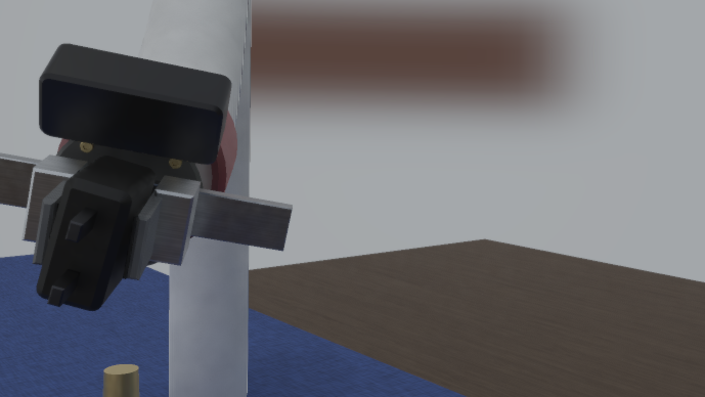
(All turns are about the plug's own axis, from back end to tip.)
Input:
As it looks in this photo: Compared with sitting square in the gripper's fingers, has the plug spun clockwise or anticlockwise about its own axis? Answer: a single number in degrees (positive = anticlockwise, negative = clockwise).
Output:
-6

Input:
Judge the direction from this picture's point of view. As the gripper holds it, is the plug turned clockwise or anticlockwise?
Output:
clockwise

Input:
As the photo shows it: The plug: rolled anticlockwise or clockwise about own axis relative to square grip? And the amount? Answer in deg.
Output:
clockwise, 6°

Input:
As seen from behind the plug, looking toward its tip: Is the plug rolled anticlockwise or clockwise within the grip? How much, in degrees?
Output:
anticlockwise, 6°
